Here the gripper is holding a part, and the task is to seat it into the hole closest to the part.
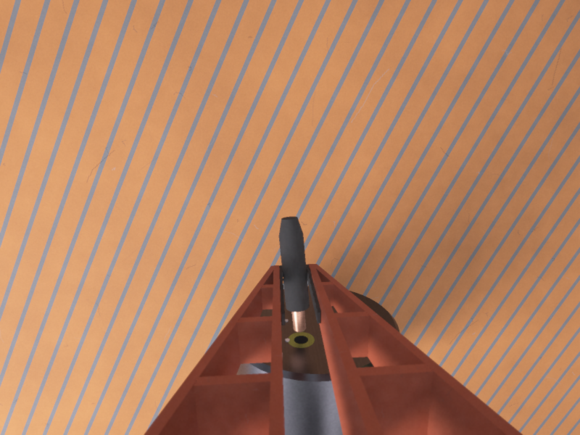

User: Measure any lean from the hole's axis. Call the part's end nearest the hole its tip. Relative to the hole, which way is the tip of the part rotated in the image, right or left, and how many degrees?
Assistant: Right, 4 degrees
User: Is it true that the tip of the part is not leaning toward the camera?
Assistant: No
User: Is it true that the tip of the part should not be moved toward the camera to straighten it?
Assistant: Yes
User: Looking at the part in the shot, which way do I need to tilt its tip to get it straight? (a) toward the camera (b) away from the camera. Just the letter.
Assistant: b
